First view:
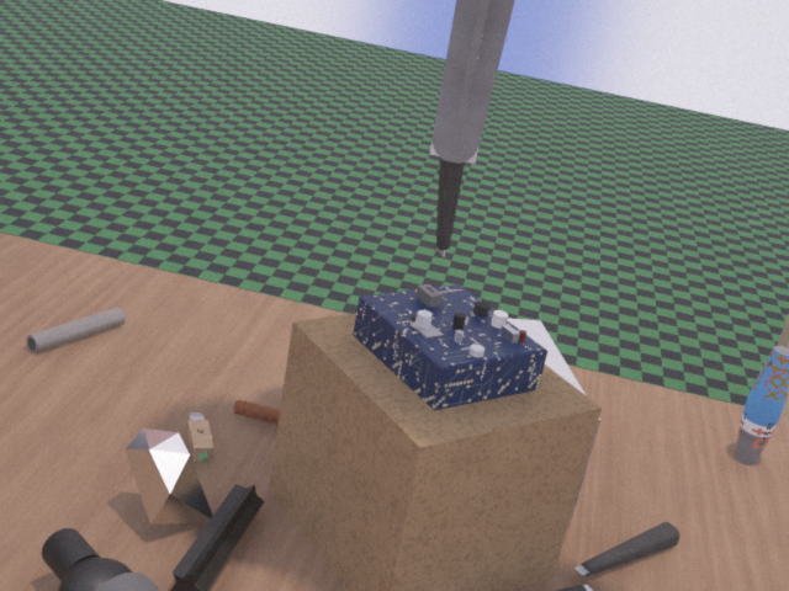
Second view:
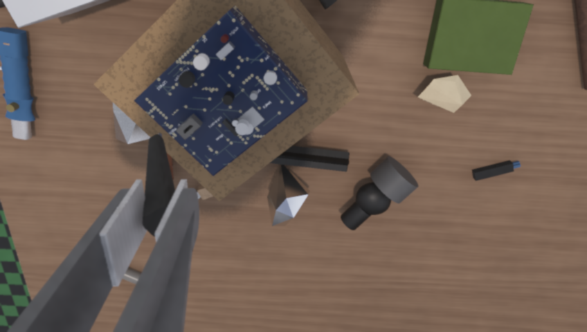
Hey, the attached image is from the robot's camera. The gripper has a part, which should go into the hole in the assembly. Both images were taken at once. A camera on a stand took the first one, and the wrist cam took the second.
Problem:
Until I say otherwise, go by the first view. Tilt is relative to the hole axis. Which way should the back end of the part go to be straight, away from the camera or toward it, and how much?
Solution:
Away from the camera, 18 degrees.
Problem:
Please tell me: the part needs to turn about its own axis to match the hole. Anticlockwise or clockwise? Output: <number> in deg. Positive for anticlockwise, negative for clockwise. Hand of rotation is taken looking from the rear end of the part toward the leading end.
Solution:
13
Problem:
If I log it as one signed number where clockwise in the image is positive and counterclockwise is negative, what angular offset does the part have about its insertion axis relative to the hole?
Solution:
13°
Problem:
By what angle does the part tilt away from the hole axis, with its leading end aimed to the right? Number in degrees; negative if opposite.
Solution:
4
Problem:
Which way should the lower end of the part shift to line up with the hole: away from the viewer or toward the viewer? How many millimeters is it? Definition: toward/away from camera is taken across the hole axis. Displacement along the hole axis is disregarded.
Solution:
11.9 mm toward
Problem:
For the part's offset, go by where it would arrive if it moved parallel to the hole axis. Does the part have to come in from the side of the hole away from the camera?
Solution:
Yes
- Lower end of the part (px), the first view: (441, 254)
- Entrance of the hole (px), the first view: (430, 289)
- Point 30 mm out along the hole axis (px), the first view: (442, 230)
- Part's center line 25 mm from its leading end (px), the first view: (446, 212)
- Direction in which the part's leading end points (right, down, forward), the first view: [-0.05, 0.74, 0.68]
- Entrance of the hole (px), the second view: (187, 129)
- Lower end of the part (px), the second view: (155, 136)
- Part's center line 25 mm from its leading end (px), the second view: (157, 160)
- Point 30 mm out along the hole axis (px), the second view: (172, 154)
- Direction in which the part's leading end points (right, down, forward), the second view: [-0.30, -0.49, 0.82]
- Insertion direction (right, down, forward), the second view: [0.01, -0.45, 0.89]
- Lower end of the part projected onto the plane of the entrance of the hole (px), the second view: (164, 125)
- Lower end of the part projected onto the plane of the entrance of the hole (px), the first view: (436, 280)
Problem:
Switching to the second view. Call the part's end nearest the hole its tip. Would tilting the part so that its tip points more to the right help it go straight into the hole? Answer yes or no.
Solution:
yes
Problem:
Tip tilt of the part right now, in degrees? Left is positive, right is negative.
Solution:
+18°
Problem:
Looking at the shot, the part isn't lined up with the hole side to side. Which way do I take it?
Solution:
Right
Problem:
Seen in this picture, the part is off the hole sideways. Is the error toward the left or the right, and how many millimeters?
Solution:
Toward the left, 12.0 mm
